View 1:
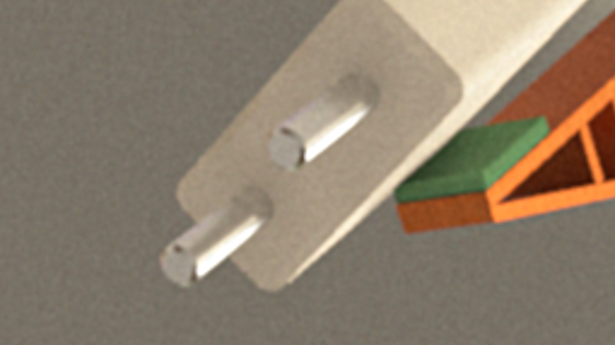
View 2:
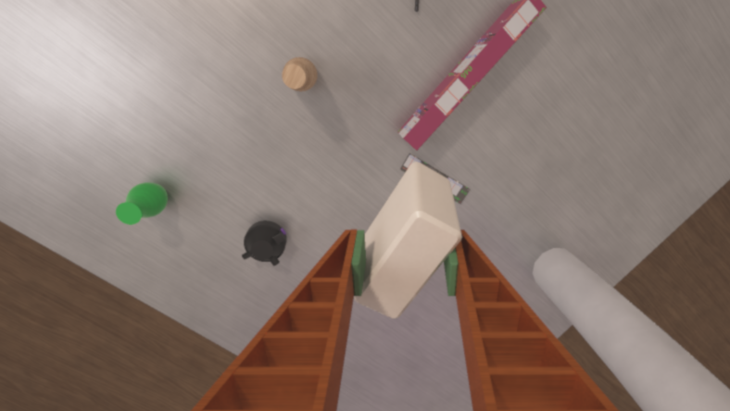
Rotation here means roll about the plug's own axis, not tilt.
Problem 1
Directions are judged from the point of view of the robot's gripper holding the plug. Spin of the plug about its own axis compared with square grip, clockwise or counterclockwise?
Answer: Clockwise
